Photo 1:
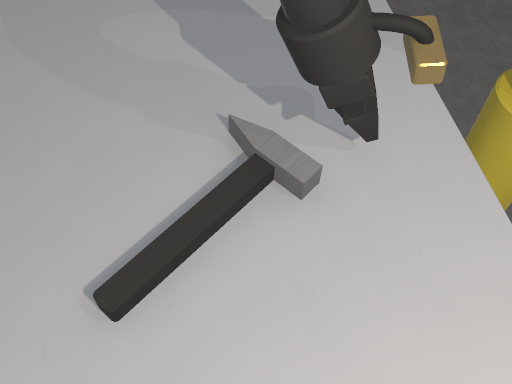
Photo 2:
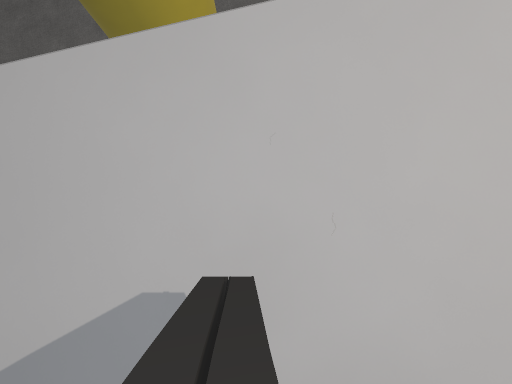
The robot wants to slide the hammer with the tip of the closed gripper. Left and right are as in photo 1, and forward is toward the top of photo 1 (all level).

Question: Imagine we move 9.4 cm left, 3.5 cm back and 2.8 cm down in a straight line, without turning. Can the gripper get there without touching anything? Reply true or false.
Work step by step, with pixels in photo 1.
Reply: Path of the gripper's tip: (371, 135) to (277, 178)
Height above the table: 2.7 cm to -0.1 cm
After 5.4 cm, a finger hits the hammer at (307, 155).
Answer: false
